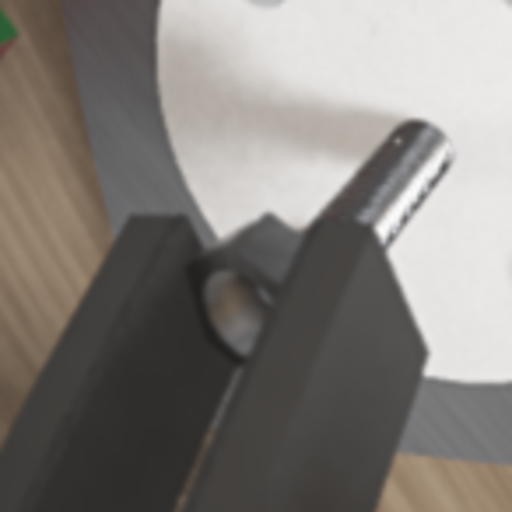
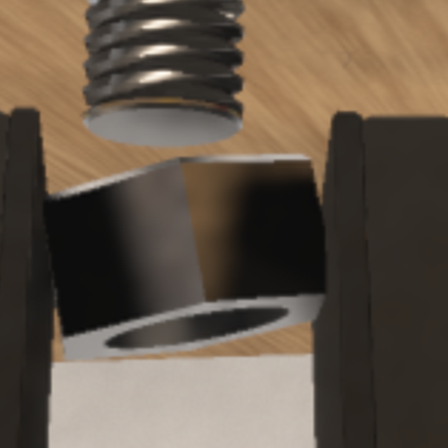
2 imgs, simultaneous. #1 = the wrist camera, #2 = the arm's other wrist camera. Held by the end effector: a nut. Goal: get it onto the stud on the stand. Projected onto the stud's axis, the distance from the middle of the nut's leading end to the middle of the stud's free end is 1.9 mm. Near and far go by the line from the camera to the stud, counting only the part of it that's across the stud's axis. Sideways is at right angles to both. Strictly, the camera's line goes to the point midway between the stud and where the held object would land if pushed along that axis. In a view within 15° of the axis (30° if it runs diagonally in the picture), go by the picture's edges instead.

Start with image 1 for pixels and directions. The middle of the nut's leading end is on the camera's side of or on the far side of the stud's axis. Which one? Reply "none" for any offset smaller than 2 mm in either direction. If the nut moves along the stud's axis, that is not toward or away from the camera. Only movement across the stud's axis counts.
none
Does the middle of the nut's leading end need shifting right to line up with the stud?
yes
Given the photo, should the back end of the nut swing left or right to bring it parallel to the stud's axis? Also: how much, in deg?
7.8° right
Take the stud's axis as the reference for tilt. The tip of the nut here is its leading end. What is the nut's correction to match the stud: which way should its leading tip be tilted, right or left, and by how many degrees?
Left, 7.8 degrees
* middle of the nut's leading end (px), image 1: [287, 279]
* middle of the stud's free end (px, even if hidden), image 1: [308, 285]
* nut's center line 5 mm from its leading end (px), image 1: [244, 315]
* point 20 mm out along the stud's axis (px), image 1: [174, 456]
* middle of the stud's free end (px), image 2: [163, 128]
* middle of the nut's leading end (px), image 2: [172, 190]
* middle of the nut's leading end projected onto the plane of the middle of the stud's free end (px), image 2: [173, 139]
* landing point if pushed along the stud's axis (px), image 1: [299, 265]
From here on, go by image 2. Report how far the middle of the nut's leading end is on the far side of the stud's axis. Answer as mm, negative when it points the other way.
1.6
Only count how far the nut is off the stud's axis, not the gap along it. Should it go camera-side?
Yes.
